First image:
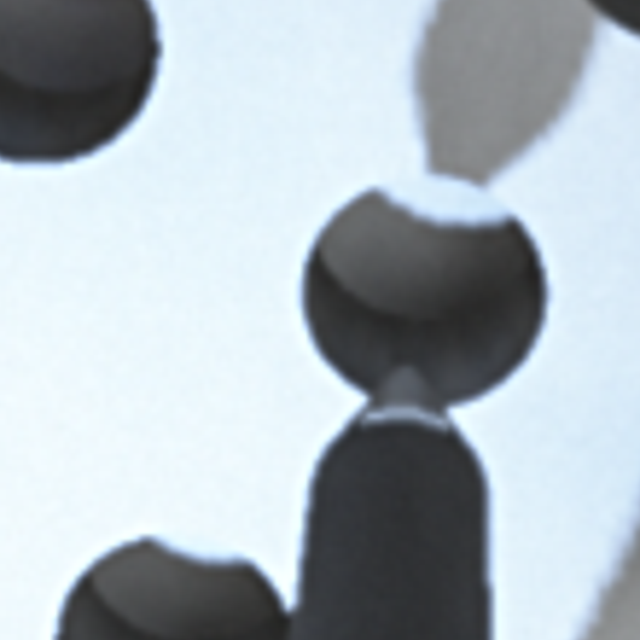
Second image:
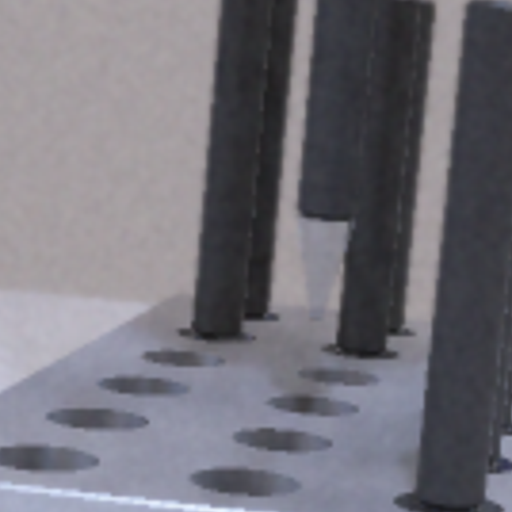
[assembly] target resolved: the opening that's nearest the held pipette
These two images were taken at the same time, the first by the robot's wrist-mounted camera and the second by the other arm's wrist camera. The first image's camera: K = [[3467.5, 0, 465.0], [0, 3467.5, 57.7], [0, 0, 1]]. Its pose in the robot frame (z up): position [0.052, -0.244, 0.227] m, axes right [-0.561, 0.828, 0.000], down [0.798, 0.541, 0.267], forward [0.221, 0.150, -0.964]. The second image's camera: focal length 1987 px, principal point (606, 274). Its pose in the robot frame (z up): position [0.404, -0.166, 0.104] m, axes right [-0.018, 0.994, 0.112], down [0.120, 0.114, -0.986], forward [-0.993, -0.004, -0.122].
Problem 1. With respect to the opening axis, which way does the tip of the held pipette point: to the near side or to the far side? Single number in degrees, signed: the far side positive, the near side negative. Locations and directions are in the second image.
0.1

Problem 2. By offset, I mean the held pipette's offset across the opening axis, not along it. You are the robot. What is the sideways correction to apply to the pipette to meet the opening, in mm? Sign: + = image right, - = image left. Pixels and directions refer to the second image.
+0.7 mm

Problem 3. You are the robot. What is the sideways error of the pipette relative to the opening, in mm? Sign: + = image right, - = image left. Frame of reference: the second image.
-0.7 mm

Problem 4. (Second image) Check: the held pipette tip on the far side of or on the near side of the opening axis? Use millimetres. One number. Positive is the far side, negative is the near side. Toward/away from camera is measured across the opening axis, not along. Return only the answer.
-0.4
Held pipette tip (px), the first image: (405, 381)
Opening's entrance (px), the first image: (424, 294)
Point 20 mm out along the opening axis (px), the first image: (419, 425)
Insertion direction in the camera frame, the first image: [0.00, -0.27, 0.96]
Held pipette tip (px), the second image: (316, 318)
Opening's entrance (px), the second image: (312, 405)
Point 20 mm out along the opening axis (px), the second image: (325, 276)
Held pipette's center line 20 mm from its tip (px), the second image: (328, 187)
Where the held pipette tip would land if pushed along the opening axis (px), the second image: (307, 405)
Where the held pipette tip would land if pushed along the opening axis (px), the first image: (409, 296)
